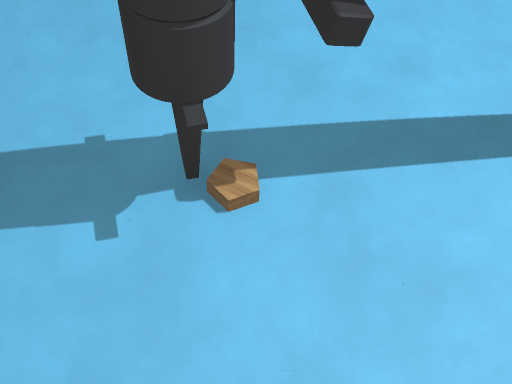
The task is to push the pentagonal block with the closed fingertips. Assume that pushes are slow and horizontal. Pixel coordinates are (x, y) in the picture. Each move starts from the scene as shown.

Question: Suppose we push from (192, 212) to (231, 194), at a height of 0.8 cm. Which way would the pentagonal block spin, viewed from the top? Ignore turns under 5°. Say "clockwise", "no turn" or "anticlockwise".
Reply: anticlockwise

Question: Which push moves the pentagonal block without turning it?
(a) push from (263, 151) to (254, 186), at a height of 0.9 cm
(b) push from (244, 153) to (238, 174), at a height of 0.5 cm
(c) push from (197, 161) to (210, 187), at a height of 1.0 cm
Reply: (b)

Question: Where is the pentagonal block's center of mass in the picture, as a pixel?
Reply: (234, 183)
